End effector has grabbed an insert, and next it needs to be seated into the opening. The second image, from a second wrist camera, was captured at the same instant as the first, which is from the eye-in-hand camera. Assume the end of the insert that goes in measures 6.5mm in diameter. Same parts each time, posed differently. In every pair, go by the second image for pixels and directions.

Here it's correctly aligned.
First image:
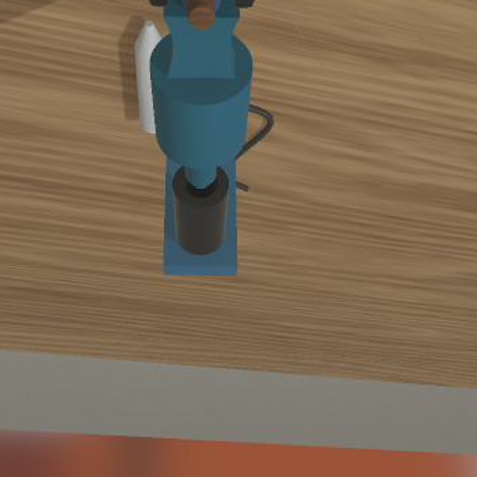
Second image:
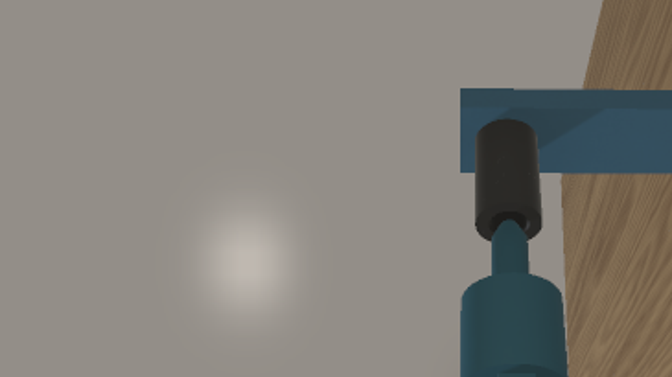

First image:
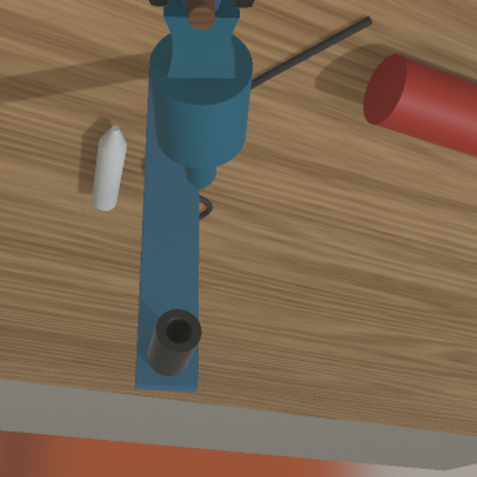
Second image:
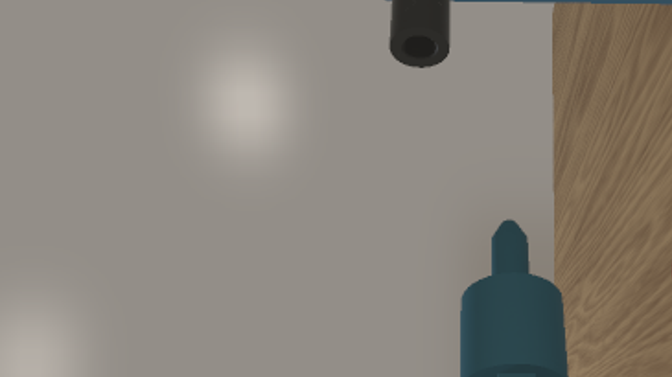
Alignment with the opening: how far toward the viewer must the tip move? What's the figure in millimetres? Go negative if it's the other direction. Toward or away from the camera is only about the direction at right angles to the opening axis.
-1.9

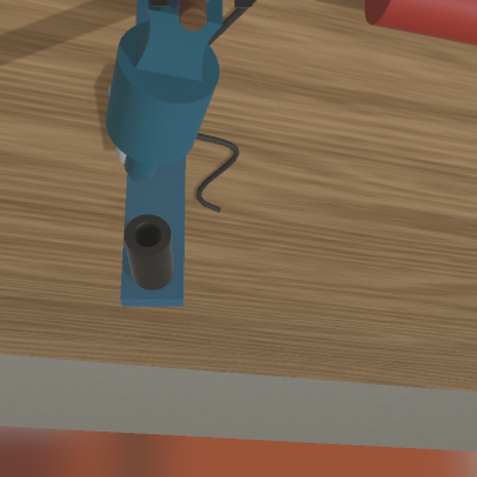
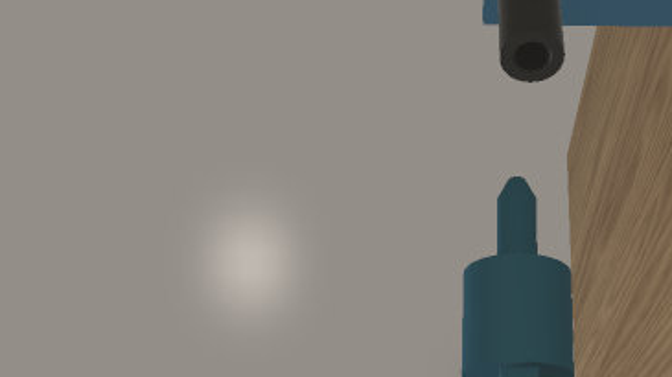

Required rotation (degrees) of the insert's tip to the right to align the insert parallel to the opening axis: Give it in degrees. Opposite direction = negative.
-1.7

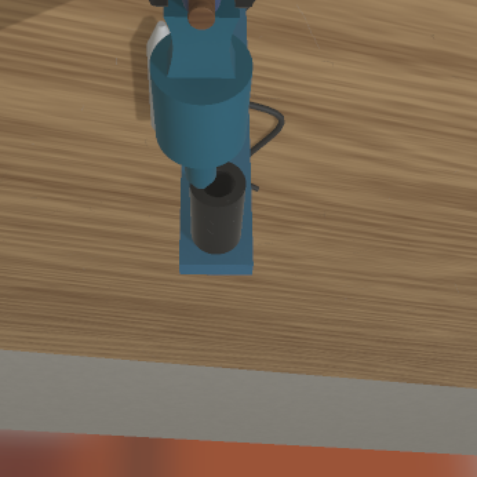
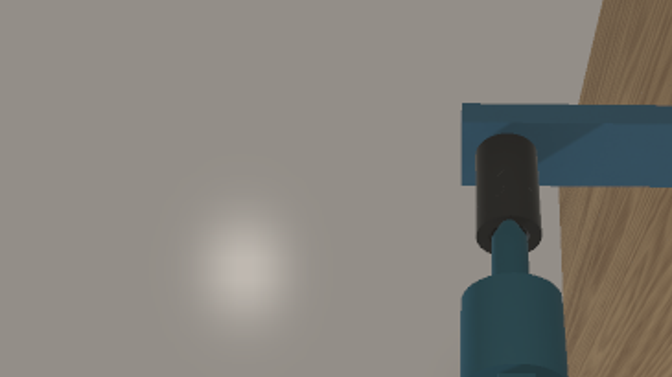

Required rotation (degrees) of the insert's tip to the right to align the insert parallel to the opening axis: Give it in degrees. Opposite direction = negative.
-0.1

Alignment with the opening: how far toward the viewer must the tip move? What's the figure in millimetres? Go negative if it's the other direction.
-3.6

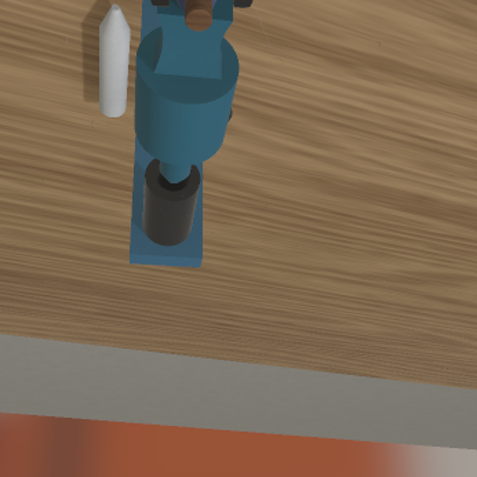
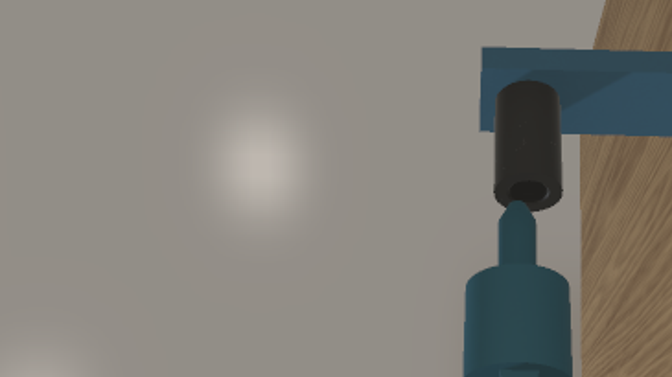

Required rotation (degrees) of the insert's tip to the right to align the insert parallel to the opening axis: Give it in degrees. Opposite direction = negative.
0.0
